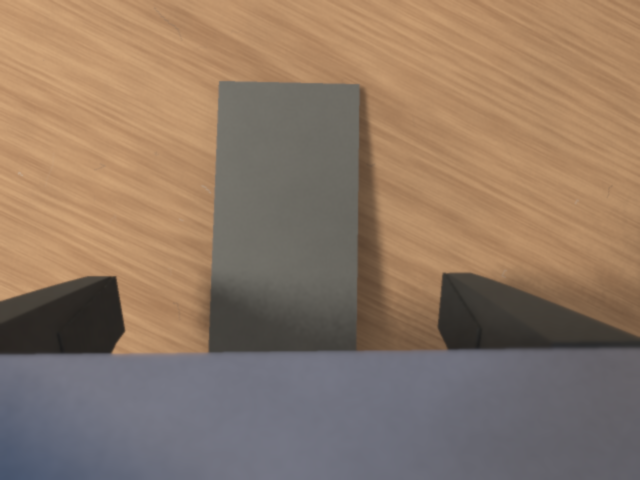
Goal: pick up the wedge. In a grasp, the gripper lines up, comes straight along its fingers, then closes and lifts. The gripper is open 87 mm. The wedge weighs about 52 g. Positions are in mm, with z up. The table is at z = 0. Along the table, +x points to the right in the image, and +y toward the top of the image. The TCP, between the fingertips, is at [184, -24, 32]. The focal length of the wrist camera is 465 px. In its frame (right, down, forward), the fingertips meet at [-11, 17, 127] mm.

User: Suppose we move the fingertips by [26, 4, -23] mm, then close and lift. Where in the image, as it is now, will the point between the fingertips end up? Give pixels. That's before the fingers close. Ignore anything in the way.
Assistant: [367, 273]

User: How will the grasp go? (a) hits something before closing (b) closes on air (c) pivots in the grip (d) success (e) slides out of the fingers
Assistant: a

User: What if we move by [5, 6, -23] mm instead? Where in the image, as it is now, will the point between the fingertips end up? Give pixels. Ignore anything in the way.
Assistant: [303, 269]

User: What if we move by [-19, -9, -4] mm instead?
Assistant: [215, 330]

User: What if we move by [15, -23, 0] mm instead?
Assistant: [335, 385]

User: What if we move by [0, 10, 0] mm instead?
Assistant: [280, 265]

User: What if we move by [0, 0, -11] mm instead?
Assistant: [283, 294]

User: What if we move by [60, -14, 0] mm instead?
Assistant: [497, 353]

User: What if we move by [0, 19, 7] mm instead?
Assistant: [276, 233]
